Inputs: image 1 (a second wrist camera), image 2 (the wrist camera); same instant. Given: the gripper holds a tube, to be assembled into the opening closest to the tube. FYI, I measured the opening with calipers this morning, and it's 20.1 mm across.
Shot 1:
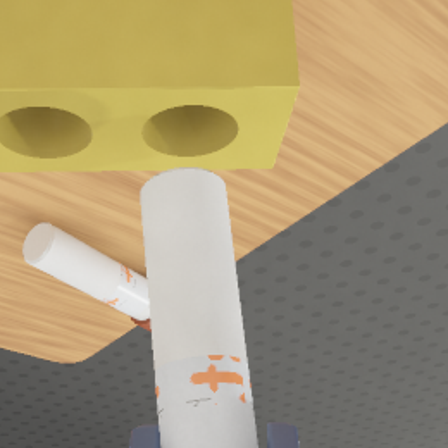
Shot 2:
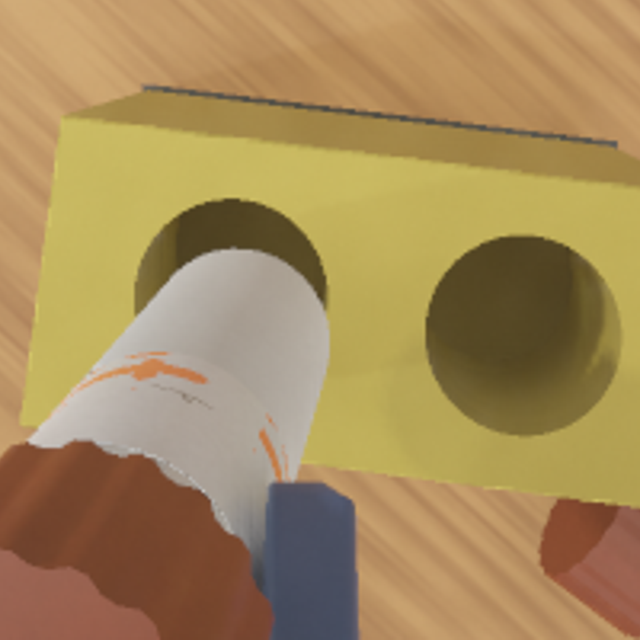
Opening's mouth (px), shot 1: [189, 132]
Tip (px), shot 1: [182, 187]
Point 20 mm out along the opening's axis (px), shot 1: [194, 220]
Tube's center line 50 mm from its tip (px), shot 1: [207, 432]
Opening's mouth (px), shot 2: [230, 297]
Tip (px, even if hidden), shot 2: [239, 339]
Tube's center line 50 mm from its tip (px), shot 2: [124, 551]
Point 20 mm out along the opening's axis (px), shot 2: [211, 339]
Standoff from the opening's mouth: 13.2 mm
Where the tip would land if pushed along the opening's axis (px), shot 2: [250, 312]
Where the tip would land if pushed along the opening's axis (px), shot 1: [179, 129]
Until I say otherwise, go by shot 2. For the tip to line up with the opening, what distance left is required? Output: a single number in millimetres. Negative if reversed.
2.0
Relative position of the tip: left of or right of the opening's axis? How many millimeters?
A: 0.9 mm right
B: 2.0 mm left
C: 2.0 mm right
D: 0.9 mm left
C
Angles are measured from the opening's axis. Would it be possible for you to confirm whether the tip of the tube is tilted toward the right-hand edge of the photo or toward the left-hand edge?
It is tilted toward the right-hand edge.
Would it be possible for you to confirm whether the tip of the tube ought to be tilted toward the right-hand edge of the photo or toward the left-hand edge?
It ought to be tilted toward the left-hand edge.
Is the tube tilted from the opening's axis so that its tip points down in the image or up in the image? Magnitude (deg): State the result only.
Up, 2°
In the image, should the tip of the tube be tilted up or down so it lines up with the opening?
down
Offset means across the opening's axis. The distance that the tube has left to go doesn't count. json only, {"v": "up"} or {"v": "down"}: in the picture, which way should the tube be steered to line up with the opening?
{"v": "up"}
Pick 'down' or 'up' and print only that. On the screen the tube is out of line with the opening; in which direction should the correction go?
up
